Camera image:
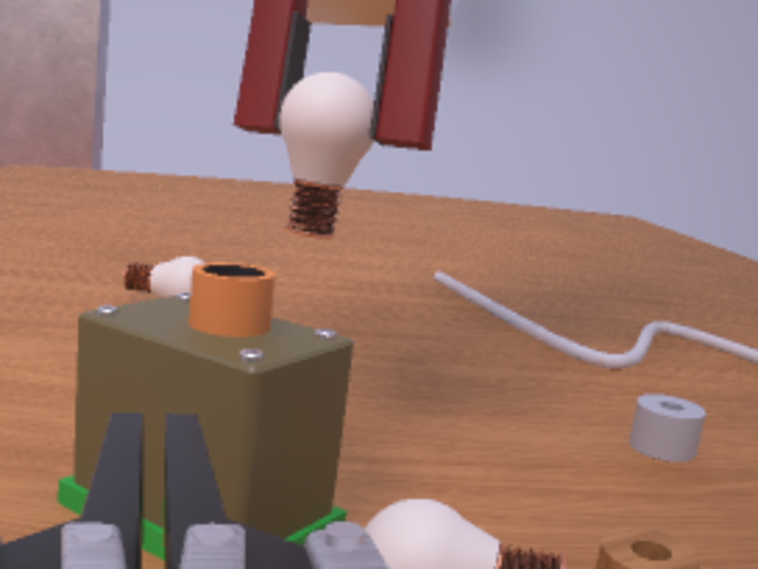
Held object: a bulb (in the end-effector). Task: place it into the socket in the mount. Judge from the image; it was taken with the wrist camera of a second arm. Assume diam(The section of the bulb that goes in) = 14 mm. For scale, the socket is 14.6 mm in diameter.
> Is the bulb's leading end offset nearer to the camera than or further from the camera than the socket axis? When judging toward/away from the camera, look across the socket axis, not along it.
Further

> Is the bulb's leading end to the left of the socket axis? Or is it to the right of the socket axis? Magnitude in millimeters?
17.7 mm right

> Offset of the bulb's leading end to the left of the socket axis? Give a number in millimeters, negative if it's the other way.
-17.7

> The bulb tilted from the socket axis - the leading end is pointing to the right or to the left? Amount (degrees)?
5° left

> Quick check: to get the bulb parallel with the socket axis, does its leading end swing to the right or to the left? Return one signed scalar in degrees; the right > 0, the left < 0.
5

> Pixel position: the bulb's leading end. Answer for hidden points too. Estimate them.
[309, 233]

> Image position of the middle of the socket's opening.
[233, 270]

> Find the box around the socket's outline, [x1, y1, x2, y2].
[201, 264, 266, 277]

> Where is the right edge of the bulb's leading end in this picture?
[334, 237]

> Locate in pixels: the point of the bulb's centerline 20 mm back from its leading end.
[322, 158]

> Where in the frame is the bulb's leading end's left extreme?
[284, 229]

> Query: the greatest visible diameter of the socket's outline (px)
65

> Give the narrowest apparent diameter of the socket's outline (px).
12

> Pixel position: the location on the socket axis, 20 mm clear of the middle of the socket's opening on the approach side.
[240, 182]

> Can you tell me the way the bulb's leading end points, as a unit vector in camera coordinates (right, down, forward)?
[-0.15, 0.97, 0.21]

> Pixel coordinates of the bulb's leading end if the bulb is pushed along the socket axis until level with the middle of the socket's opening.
[308, 251]
